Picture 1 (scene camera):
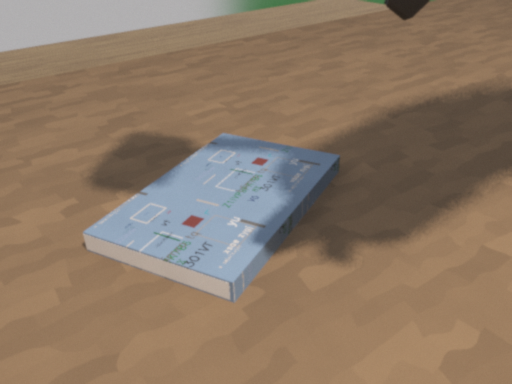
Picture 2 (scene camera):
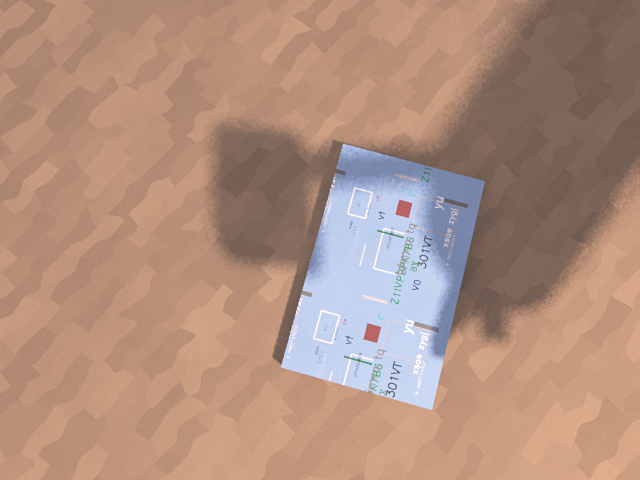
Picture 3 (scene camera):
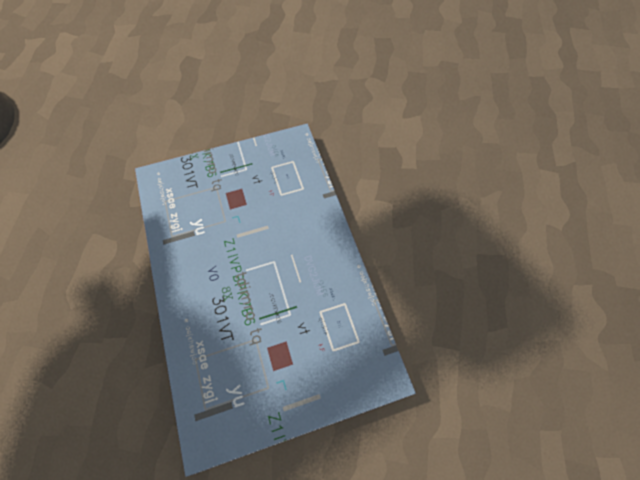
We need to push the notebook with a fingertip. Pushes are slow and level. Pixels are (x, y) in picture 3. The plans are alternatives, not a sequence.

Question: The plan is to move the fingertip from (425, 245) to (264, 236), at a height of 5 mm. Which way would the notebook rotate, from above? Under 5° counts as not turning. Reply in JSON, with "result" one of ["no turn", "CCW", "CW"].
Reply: {"result": "CCW"}

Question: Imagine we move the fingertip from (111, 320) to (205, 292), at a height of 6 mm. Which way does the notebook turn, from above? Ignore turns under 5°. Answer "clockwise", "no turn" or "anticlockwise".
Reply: no turn

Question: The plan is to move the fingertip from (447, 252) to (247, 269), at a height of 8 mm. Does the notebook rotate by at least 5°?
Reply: No

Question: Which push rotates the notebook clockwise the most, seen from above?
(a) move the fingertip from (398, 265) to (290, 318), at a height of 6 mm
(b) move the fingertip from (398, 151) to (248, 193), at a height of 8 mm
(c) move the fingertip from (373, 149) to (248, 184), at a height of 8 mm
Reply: (a)
